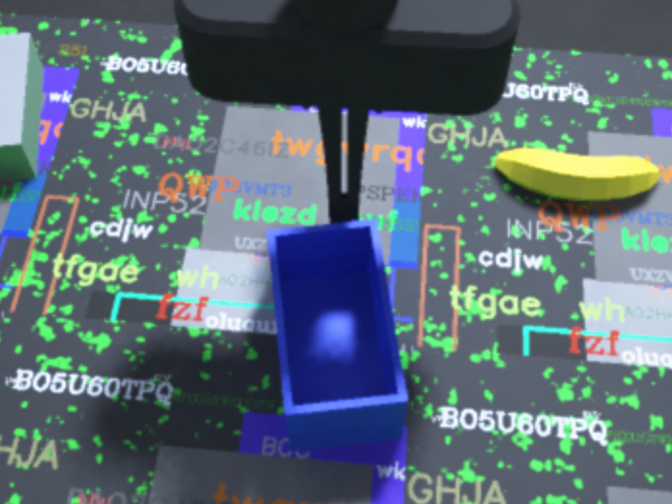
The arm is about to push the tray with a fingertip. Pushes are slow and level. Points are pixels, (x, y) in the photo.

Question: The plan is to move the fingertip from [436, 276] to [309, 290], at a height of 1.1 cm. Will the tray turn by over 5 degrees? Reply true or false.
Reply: true
